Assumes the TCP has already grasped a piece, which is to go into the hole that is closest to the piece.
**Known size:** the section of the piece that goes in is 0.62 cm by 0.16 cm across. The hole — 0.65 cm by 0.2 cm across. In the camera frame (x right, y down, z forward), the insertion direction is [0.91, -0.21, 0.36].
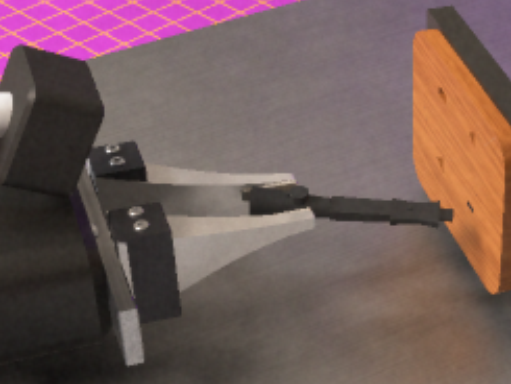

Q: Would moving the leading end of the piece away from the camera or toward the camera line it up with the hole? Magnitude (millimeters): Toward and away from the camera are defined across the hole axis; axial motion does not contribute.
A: Hard to tell from this view: somewhere between 3.0 mm toward and 7.0 mm away. A closer look or another angle would help.
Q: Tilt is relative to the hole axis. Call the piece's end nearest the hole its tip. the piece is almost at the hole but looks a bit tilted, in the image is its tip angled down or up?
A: its tip is angled down.
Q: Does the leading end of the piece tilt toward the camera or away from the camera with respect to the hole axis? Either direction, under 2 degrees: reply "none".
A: toward
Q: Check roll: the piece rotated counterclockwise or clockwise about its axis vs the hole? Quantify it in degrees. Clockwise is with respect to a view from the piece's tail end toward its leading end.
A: Can't tell exactly from this view: somewhere between 49 degrees clockwise and 6 degrees counterclockwise. A closer look or another angle would help.
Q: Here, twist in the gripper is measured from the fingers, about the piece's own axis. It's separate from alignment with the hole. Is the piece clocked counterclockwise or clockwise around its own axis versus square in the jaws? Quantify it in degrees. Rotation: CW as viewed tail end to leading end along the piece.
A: Hard to tell from this view: probably between 36 degrees clockwise and 20 degrees counterclockwise. I'd look again from closer, or from another side.
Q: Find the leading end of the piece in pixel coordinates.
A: [453, 215]
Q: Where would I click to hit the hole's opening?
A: [470, 206]
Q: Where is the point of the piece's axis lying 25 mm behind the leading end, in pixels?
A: [381, 211]
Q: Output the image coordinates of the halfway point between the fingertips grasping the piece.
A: [303, 199]
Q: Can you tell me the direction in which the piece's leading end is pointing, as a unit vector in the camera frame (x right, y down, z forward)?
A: [1.00, 0.05, 0.08]
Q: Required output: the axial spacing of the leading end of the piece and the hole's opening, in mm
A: 8.6
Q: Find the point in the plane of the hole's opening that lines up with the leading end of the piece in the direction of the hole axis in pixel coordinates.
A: [476, 210]
